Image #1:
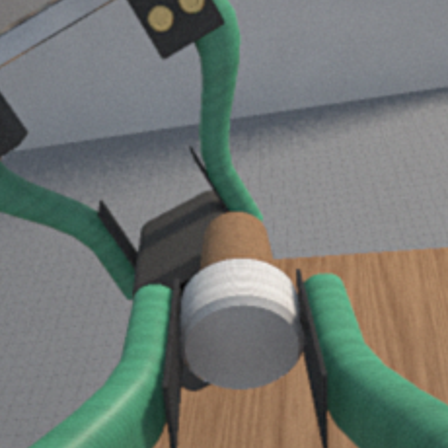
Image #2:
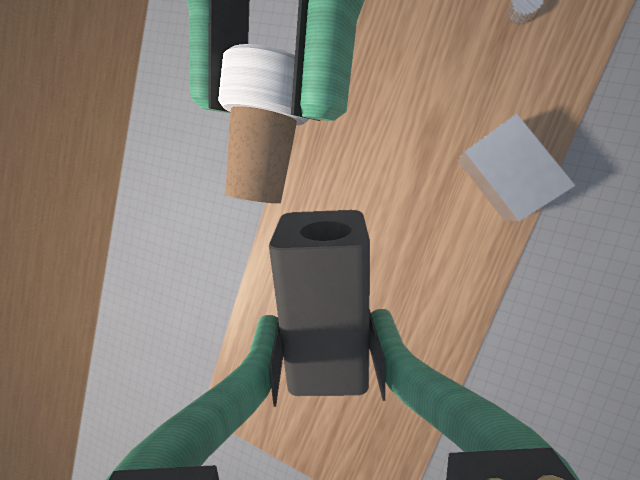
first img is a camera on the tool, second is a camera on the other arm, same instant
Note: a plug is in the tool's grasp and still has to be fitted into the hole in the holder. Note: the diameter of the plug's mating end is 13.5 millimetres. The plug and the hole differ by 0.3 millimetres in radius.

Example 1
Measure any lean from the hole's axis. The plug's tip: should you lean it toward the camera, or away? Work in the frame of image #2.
away
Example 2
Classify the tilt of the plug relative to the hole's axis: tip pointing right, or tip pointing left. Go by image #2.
left
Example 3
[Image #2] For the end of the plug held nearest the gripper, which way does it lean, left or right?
right
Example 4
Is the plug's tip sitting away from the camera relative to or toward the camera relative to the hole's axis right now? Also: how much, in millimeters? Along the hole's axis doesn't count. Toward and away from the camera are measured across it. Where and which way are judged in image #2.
12.2 mm toward
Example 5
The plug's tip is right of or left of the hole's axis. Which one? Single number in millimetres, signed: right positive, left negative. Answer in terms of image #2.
-16.8
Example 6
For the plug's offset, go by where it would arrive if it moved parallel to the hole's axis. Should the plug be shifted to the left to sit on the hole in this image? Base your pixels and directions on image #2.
No
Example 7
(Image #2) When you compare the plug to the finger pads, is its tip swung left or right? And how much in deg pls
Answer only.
0 degrees
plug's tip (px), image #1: x=235, y=239
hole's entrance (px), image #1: x=197, y=310
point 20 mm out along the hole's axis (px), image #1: x=202, y=353
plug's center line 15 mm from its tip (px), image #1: x=238, y=291
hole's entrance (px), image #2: x=325, y=230
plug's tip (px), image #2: x=253, y=198
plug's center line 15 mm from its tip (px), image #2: x=262, y=128
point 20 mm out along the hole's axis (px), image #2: x=322, y=156
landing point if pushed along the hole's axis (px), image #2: x=261, y=255
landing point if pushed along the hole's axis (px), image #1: x=228, y=219
